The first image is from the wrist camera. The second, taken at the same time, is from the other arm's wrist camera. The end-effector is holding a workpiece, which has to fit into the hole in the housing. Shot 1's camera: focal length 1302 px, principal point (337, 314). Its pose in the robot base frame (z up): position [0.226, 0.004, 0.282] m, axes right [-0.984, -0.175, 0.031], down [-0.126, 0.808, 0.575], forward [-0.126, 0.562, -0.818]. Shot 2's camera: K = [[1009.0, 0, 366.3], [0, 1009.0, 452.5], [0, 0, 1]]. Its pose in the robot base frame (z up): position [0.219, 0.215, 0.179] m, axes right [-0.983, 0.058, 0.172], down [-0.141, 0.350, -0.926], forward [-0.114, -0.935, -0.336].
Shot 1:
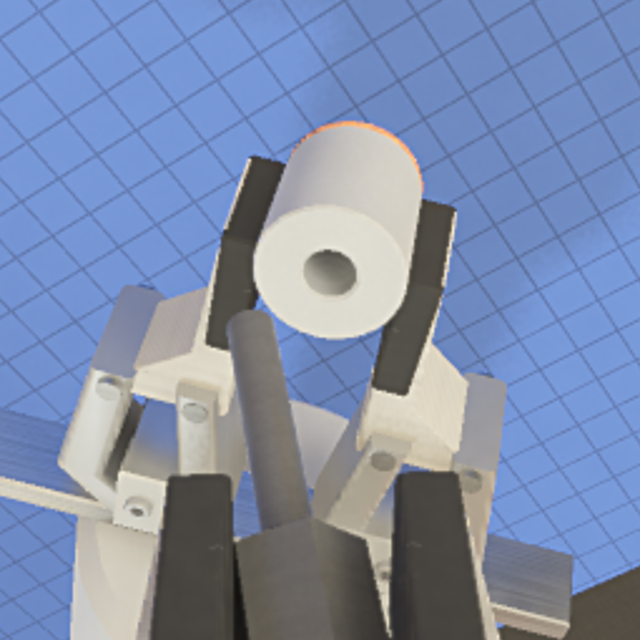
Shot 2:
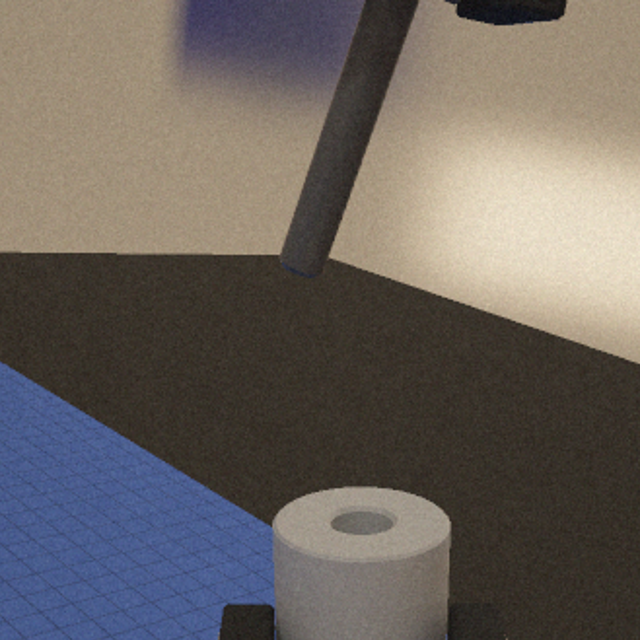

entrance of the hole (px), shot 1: (329, 275)
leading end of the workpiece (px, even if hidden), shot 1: (249, 322)
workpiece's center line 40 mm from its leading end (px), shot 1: (303, 612)
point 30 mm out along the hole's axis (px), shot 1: (294, 405)
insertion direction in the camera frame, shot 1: [0.13, -0.55, 0.83]
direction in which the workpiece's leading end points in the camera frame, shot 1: [-0.18, -0.69, 0.70]
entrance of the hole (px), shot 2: (361, 519)
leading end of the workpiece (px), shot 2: (299, 270)
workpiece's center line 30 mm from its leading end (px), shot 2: (386, 18)
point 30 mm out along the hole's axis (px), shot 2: (362, 275)
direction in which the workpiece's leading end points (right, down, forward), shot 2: [-0.34, 0.84, 0.43]
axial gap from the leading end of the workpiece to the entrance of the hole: 29 mm
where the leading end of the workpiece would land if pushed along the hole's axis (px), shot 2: (303, 490)
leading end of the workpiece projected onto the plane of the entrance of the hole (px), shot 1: (289, 204)
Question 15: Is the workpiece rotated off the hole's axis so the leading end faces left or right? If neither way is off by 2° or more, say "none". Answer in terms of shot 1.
left
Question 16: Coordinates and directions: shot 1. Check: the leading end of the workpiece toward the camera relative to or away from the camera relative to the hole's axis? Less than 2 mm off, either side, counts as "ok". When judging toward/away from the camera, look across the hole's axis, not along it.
toward
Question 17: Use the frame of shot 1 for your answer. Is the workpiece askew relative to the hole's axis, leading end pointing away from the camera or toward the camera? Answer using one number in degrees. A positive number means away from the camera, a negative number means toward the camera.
-6
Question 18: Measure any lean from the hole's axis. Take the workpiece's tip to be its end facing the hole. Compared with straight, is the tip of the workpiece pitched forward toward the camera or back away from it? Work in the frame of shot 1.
The tip is pitched forward toward the camera.
